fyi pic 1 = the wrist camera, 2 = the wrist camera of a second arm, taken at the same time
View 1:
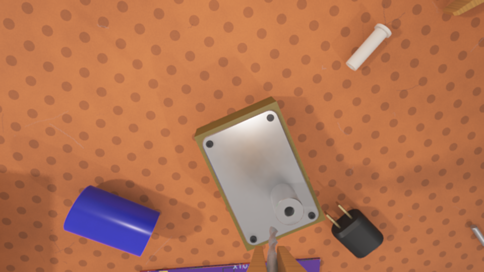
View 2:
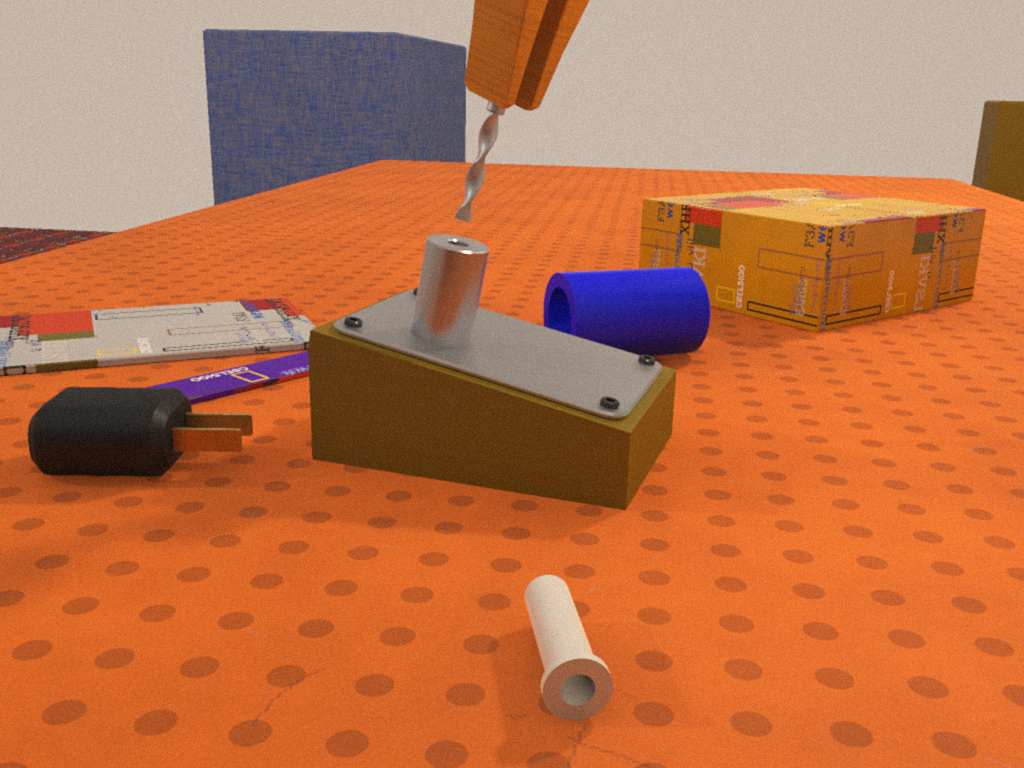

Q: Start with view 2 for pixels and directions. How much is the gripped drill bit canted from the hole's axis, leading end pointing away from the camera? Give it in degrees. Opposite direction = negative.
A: -4.2
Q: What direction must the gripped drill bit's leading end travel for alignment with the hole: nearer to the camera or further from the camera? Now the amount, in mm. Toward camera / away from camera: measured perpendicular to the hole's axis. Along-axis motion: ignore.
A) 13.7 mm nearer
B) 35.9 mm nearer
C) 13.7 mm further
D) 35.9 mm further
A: A
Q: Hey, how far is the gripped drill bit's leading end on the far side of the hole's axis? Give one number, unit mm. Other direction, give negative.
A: 13.7
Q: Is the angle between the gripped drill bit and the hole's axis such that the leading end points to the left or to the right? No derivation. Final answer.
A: left
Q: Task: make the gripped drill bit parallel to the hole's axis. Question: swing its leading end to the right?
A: yes
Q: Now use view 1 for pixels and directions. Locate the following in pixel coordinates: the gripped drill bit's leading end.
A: x=273, y=229
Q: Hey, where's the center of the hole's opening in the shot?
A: x=289, y=211
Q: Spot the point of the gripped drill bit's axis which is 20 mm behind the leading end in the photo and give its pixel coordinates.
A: x=273, y=246
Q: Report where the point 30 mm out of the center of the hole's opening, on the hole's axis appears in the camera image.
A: x=299, y=236
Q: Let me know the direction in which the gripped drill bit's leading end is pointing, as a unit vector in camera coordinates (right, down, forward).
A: [0.13, -0.11, 0.99]
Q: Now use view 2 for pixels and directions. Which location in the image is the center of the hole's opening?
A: x=458, y=242
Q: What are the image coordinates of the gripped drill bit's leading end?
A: x=462, y=220
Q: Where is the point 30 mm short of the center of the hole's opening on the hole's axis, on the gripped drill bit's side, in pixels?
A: x=478, y=134
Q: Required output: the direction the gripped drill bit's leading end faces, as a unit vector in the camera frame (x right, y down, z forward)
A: [-0.30, 0.91, 0.27]
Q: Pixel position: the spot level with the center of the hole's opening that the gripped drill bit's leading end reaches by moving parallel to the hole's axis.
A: x=460, y=232
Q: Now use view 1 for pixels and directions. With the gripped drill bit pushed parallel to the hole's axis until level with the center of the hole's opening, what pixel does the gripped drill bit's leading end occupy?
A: x=273, y=226
